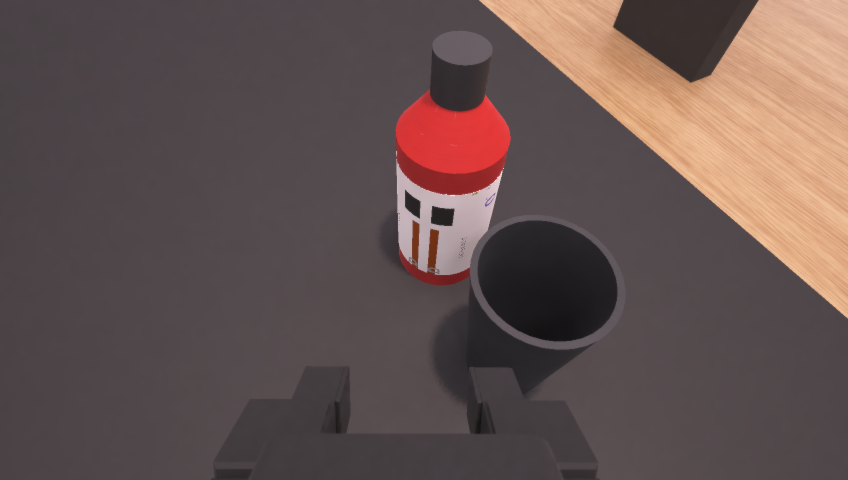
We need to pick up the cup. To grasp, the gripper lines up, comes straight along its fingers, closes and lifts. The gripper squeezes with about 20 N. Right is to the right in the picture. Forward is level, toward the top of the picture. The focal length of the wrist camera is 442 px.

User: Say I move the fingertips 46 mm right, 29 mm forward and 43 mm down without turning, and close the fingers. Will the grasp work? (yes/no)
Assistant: no

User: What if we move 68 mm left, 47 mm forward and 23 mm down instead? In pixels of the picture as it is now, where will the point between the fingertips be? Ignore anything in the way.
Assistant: [256, 296]

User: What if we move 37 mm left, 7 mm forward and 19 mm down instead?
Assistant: [311, 385]

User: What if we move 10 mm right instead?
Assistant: [438, 390]

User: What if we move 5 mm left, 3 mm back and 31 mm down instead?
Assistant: [394, 421]
